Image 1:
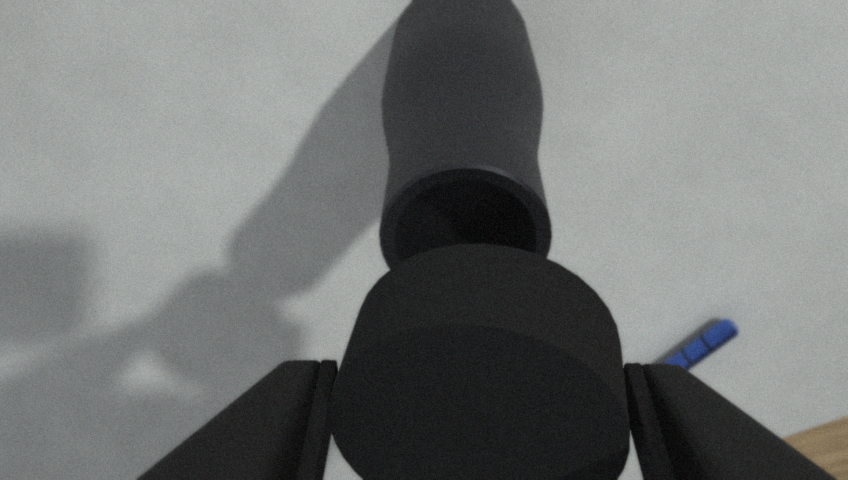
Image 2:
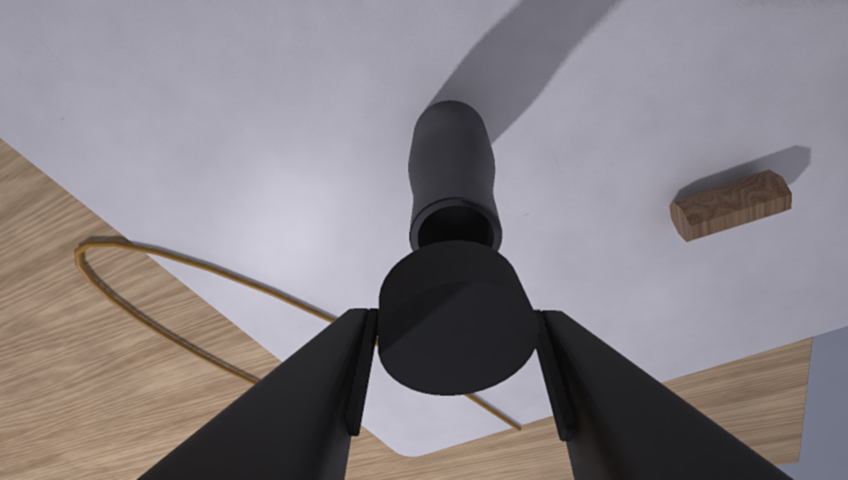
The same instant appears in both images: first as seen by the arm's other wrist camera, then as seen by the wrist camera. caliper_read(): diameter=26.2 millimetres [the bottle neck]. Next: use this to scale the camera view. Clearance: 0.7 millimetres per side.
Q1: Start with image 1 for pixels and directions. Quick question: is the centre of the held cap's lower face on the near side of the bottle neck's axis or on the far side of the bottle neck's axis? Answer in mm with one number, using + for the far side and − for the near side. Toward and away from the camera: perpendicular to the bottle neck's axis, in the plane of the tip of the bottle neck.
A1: 0
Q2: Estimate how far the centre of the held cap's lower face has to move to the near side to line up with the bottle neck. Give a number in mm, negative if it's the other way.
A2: 0
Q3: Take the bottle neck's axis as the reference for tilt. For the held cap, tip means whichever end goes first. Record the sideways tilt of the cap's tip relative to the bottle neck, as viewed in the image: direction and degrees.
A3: Right, 6.8°
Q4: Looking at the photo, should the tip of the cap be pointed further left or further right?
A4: It should be pointed further left.
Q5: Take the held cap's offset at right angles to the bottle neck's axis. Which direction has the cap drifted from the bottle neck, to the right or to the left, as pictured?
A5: It has drifted to the right.
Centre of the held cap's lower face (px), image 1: (485, 349)
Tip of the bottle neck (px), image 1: (465, 241)
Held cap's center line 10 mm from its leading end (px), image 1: (477, 412)
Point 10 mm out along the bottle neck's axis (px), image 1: (466, 281)
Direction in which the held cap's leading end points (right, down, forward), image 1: [0.15, -0.56, 0.81]
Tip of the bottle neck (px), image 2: (455, 239)
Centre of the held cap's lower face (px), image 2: (449, 299)
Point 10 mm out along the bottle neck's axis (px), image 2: (456, 260)
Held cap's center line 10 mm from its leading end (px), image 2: (456, 331)
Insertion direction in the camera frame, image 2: [0.04, -0.55, 0.83]
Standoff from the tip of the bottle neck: 24 mm
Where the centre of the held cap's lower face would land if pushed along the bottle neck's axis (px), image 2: (447, 240)
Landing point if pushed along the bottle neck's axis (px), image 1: (479, 239)
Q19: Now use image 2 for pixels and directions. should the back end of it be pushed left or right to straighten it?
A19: left
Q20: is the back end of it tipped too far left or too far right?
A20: right
